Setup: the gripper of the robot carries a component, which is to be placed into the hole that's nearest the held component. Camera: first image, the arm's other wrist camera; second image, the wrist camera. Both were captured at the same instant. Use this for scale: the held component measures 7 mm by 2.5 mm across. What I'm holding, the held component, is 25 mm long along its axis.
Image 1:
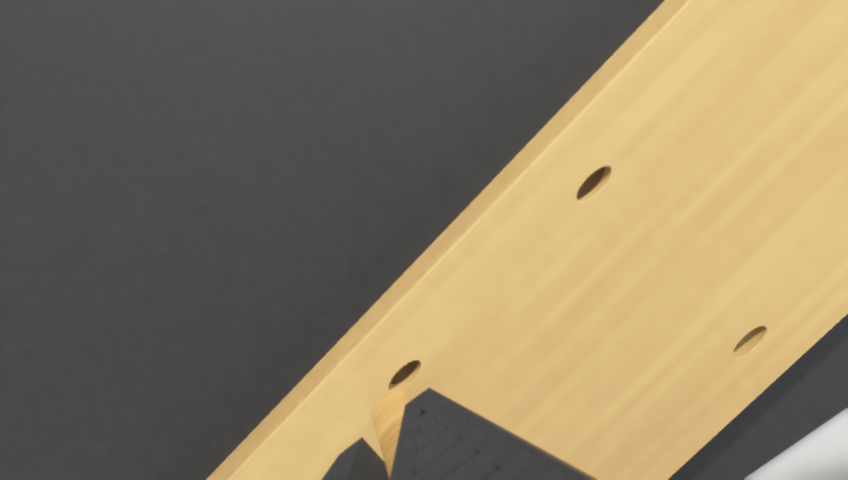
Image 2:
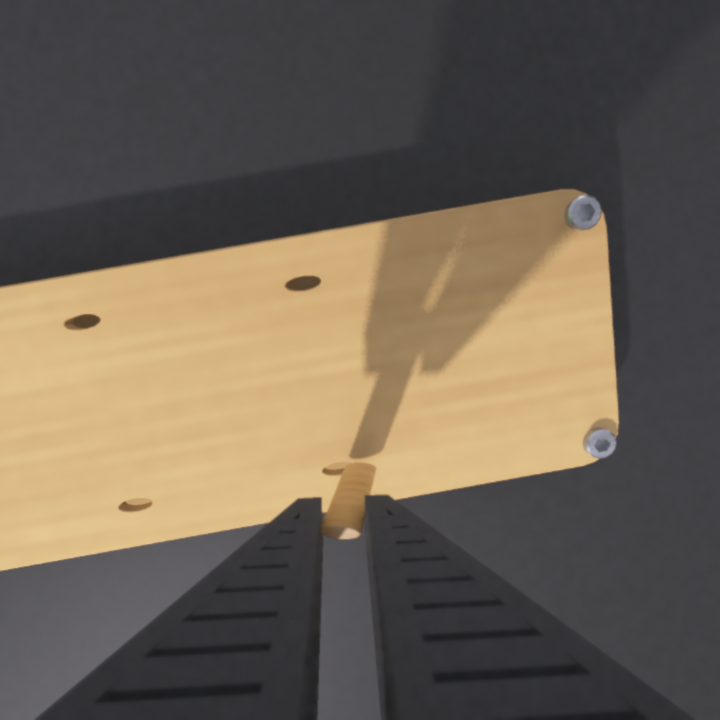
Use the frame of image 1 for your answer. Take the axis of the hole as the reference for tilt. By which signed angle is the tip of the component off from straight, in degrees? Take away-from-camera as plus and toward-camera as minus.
+7°

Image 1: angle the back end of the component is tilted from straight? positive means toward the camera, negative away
+7°

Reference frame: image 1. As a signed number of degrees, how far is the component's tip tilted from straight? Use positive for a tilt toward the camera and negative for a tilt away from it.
-7°

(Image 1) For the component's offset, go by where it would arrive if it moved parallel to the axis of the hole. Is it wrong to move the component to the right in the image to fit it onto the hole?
No

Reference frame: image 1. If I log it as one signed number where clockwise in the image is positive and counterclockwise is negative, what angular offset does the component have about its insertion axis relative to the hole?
9°

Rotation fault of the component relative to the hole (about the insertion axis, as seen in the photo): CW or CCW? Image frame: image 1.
CW

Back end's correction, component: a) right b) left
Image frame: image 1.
b

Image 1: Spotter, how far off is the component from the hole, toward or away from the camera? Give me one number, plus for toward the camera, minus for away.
-3.7 mm
